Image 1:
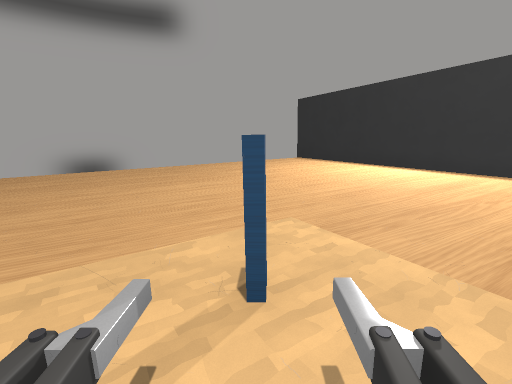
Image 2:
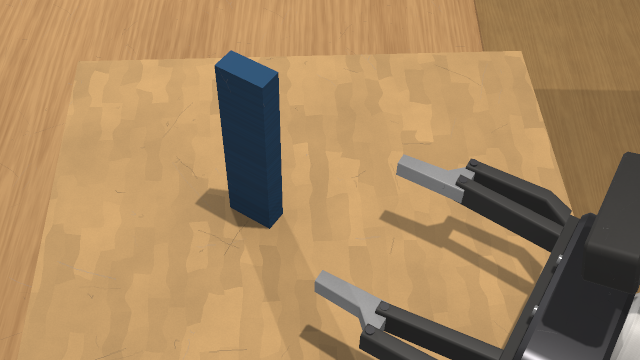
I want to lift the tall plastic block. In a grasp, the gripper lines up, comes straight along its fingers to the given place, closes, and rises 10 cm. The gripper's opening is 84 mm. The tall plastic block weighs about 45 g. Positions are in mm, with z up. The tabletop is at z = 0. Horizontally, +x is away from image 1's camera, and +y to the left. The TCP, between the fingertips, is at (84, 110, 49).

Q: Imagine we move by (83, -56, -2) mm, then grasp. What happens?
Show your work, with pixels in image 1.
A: Open fingertips: (265, 229) and (374, 228)
Their height above the table: 46 mm
Way in: a finger hits the tall plastic block at (265, 234).
Answer: A finger hits the tall plastic block on the way in.
